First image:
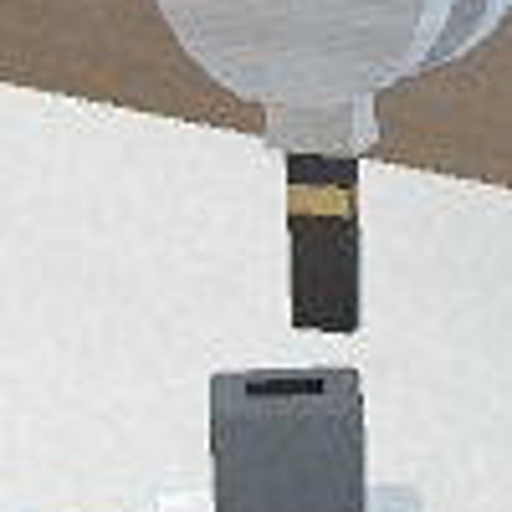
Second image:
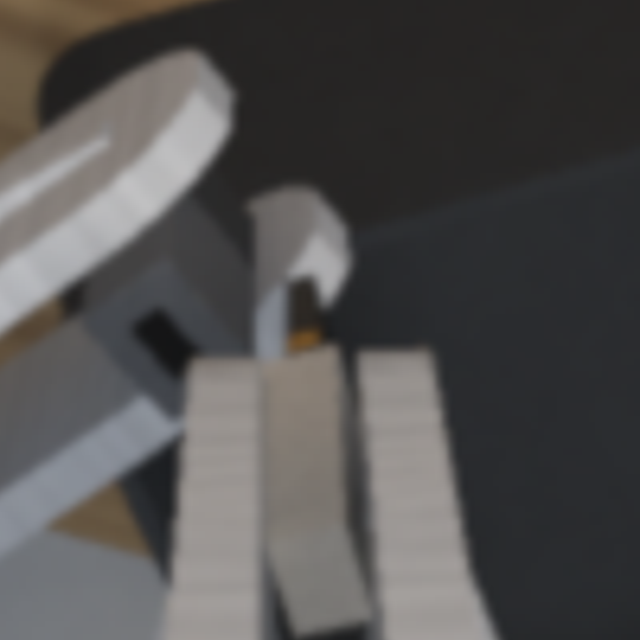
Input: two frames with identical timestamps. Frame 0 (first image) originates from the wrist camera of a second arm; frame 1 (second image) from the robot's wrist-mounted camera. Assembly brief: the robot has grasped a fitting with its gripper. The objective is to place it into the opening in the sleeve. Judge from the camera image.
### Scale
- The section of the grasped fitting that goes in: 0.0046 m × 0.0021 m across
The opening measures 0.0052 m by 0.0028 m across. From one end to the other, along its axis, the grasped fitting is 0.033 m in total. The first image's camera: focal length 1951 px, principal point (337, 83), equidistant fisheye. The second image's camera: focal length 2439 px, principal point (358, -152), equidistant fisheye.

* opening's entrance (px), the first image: (285, 387)
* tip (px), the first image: (326, 326)
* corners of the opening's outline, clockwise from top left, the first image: (245, 380), (324, 377), (326, 394), (245, 397)
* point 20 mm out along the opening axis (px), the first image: (273, 87)
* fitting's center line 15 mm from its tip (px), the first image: (320, 116)
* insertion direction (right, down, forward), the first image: [0.03, 0.97, 0.23]
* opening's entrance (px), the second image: (168, 344)
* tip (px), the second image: (307, 306)
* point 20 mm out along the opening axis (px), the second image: (156, 499)
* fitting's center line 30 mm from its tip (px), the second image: (318, 549)
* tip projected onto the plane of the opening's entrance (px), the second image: (307, 301)
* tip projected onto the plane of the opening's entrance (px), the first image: (327, 335)
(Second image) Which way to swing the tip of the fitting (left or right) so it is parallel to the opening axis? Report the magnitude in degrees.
0 deg
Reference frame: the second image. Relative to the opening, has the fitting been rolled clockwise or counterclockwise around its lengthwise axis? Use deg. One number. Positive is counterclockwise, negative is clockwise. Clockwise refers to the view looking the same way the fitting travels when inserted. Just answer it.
-23
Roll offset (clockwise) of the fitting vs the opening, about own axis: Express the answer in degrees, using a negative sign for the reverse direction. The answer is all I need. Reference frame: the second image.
23
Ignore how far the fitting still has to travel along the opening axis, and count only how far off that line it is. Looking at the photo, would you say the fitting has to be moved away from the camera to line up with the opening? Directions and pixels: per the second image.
Yes
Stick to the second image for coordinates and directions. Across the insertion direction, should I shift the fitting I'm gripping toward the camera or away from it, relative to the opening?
I should shift it away from the camera.
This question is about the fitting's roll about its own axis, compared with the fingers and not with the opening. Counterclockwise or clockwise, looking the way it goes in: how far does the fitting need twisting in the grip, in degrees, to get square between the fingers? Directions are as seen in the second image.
clockwise, 13 degrees
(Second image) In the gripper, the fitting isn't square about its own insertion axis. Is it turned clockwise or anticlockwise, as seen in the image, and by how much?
anticlockwise, 13°
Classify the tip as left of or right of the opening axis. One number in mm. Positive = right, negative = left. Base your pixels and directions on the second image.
9.0
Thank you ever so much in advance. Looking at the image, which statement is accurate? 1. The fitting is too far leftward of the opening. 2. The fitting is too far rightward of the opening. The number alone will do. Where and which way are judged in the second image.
2
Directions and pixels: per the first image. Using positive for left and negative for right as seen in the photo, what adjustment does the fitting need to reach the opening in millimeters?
+2.9 mm
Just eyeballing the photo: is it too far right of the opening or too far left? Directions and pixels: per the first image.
It's too far right.
